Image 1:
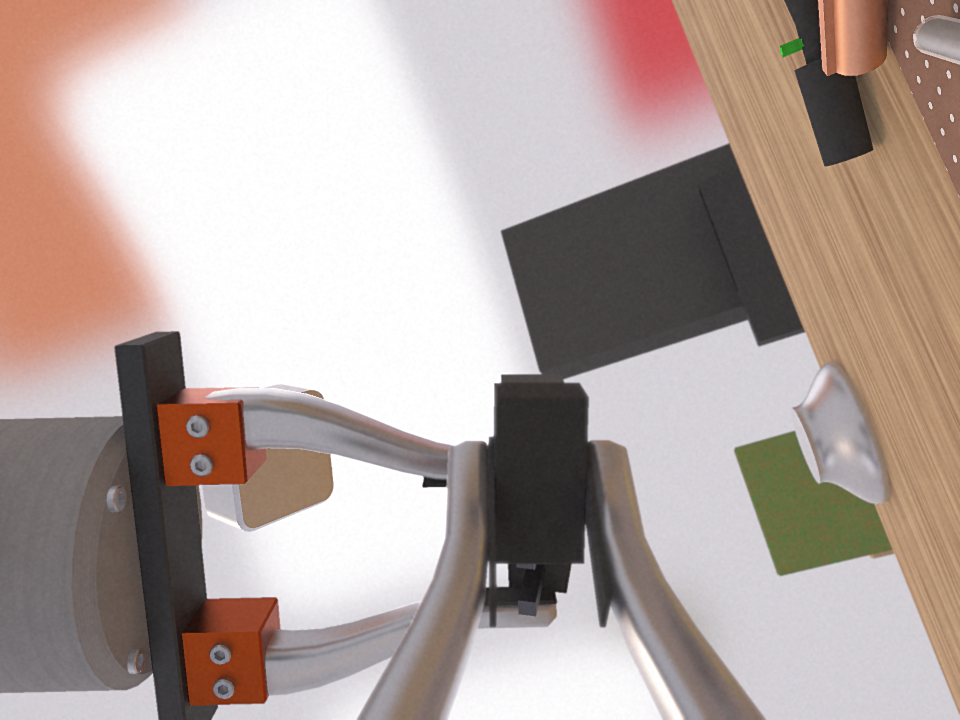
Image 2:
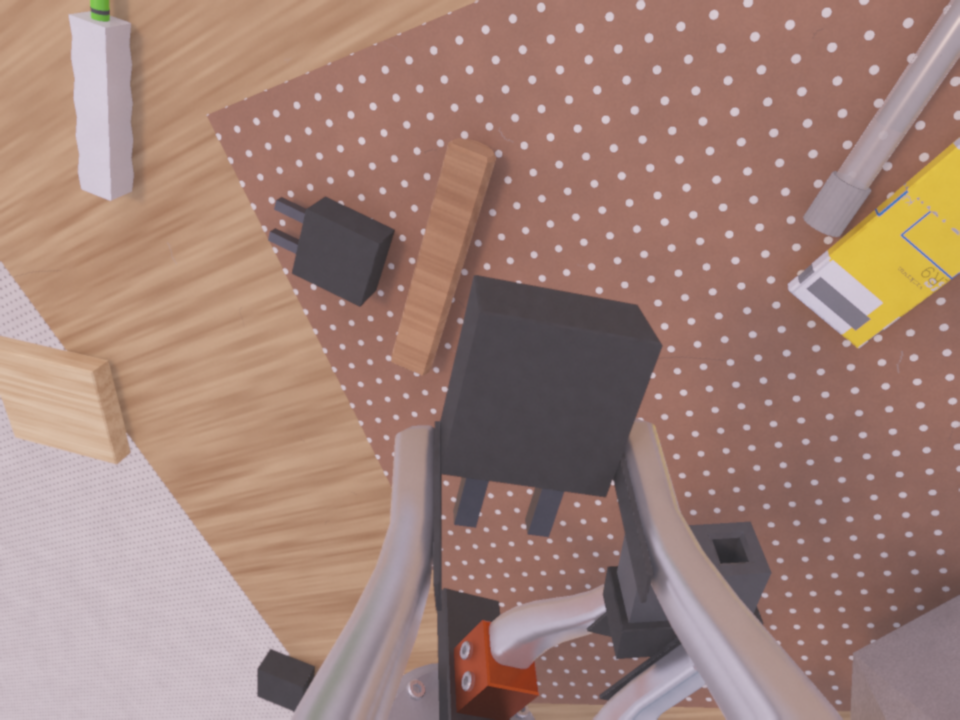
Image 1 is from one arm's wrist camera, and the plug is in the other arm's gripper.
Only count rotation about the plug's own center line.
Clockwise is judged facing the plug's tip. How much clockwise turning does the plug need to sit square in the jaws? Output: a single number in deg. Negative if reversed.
-2
